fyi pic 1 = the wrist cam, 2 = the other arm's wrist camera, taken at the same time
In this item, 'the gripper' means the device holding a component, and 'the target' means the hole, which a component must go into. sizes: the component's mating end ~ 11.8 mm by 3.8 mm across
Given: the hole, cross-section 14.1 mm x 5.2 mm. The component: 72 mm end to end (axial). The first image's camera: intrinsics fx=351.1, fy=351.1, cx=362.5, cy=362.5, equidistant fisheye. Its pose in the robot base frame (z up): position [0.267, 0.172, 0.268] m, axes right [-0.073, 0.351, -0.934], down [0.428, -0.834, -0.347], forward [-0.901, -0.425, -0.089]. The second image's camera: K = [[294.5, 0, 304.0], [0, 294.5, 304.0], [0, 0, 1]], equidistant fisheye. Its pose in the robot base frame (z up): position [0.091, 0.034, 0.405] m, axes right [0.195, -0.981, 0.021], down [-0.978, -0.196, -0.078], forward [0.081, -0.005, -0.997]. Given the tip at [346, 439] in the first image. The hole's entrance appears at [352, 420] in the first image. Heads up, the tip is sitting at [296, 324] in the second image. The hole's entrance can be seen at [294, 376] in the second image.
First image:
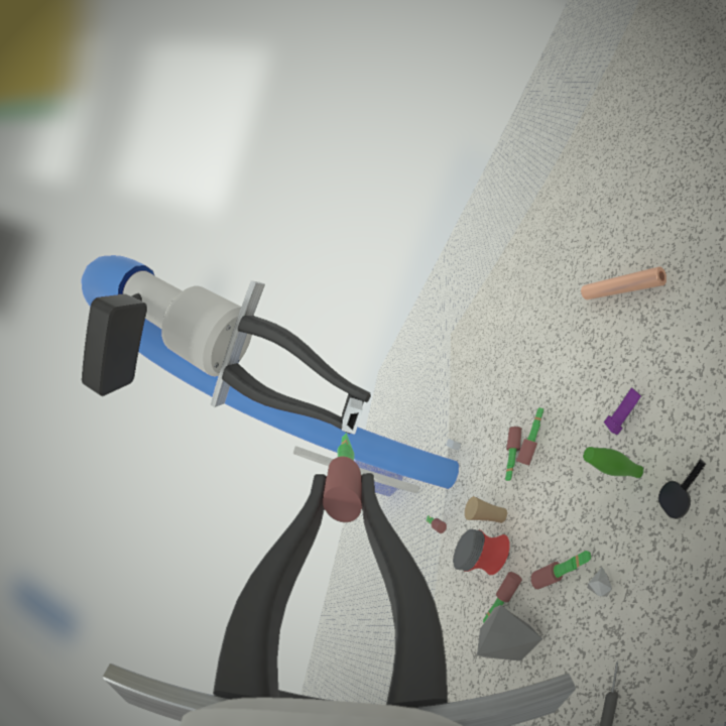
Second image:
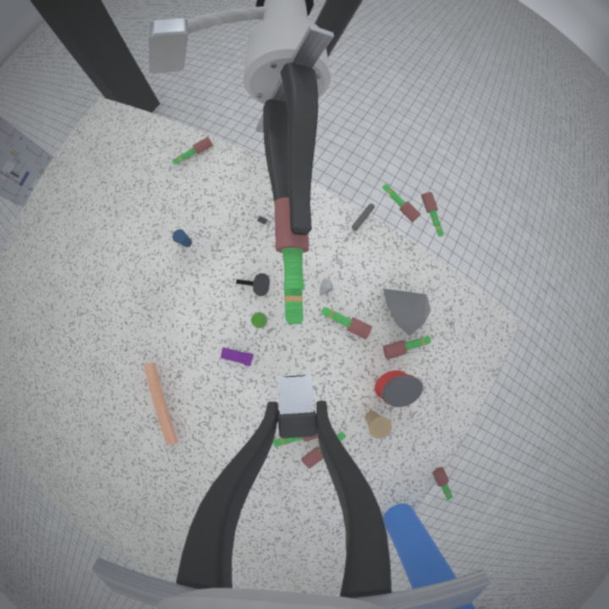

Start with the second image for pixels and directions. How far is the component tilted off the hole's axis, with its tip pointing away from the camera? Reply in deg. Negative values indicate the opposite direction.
0
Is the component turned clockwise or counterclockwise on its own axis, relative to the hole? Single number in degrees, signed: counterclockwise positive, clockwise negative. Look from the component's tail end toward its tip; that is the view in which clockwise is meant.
36
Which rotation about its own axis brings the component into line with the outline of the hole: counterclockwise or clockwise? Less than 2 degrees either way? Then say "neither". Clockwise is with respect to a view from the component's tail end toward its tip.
clockwise
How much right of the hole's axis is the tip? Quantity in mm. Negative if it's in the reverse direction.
2.5
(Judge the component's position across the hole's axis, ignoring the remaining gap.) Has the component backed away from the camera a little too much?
No
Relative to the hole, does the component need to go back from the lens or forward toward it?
Back from the lens, 2.2 mm.
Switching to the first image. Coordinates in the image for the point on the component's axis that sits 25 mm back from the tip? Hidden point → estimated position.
[345, 458]
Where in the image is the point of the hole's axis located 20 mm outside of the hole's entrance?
[351, 431]
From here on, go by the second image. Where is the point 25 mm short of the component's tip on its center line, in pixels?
[293, 279]
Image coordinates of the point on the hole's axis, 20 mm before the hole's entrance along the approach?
[292, 341]
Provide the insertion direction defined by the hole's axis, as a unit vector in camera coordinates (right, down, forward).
[0.05, 1.00, -0.08]
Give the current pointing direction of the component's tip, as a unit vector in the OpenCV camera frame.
[0.05, 1.00, -0.08]
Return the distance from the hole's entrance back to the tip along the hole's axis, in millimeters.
29.4
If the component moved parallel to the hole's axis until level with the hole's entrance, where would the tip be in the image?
[298, 376]
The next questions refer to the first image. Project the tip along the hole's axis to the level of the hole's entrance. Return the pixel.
[348, 422]
